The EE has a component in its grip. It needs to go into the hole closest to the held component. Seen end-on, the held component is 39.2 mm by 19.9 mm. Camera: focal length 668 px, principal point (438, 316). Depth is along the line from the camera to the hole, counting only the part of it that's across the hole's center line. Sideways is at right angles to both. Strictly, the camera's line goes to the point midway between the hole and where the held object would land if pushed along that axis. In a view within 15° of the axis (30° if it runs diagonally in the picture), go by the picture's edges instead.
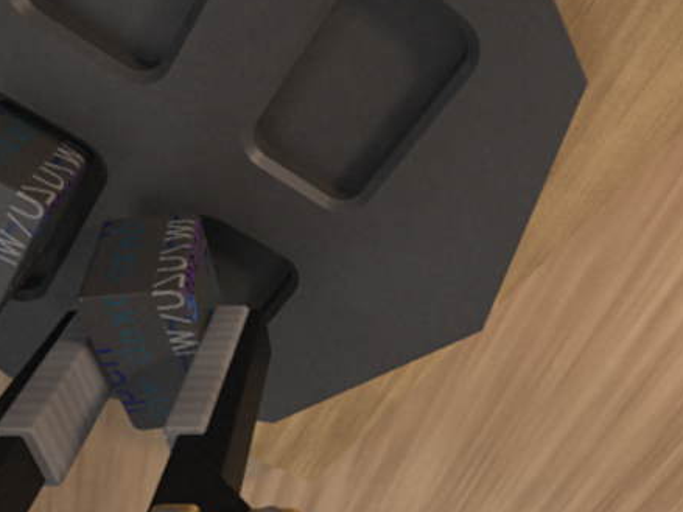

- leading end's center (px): (173, 286)
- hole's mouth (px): (203, 307)
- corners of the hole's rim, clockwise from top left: (196, 214), (299, 273), (209, 384), (113, 340)
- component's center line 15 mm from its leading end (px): (164, 330)
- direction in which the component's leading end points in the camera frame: [-0.15, -0.67, 0.72]
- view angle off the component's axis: 40.9°
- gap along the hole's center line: 4.2 mm
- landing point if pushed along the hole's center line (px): (178, 275)

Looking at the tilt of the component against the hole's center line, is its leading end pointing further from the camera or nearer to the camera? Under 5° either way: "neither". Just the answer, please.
neither

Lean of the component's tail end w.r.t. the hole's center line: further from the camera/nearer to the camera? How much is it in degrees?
further, 1.1°

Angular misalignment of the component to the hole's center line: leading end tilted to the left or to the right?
left

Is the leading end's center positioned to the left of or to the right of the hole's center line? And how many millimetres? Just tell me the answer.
left, 8.0 mm

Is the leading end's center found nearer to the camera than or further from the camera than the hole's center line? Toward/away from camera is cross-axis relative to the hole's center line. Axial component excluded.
nearer

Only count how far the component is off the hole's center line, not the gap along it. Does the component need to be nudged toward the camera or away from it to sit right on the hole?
Away from it

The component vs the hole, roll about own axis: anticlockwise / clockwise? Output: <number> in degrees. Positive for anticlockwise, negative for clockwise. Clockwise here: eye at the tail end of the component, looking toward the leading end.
+38.6
